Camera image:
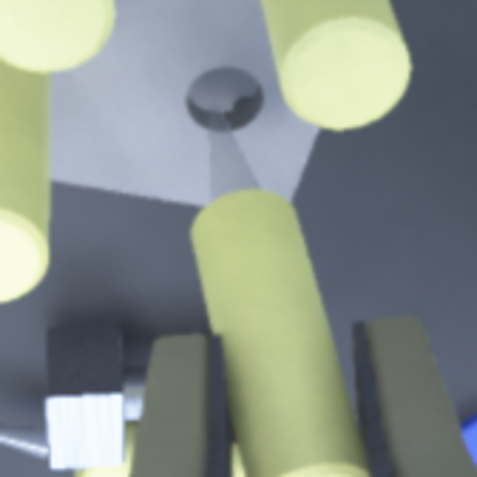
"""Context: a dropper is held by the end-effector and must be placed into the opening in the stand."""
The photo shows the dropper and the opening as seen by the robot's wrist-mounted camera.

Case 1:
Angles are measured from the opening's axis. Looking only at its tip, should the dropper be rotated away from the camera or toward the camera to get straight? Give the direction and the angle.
Away from the camera, 9°
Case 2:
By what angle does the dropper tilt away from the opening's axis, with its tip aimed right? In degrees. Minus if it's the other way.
-4
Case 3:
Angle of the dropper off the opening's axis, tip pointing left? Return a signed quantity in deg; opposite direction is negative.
4
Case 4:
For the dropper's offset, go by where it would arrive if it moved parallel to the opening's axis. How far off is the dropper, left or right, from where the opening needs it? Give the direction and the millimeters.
1.9 mm left
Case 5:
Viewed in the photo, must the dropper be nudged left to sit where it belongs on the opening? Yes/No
No
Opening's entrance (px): (224, 100)
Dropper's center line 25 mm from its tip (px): (244, 228)
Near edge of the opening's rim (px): (219, 67)
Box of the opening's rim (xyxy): [186, 67, 263, 132]
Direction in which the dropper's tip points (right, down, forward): [-0.21, -0.71, 0.67]
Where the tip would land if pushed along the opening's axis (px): (212, 101)
